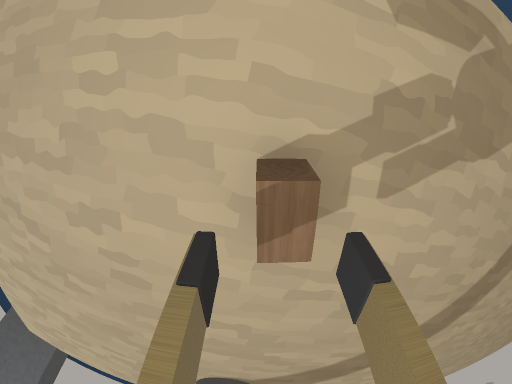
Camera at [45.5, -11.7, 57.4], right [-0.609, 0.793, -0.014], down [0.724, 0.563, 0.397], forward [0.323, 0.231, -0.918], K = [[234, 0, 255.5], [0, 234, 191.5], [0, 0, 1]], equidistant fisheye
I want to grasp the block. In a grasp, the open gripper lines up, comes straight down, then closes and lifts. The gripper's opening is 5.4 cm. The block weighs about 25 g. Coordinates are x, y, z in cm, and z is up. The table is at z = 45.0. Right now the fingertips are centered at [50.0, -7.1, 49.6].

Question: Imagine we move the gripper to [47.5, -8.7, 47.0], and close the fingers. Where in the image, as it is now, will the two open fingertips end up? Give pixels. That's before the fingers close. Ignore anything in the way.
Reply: [227, 170] and [339, 172]

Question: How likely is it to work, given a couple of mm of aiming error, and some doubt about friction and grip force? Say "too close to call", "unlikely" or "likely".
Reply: likely

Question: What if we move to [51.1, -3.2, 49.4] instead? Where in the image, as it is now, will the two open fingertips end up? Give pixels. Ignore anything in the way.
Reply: [271, 301] and [367, 294]

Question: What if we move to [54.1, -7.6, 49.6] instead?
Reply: [169, 295] and [272, 301]

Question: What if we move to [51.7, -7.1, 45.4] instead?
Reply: [213, 228] and [301, 230]

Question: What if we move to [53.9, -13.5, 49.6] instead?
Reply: [77, 229] and [168, 238]

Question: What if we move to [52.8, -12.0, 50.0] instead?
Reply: [100, 238] and [209, 248]

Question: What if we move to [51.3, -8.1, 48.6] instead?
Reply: [190, 247] and [302, 250]

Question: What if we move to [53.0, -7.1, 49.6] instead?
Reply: [187, 290] and [295, 294]
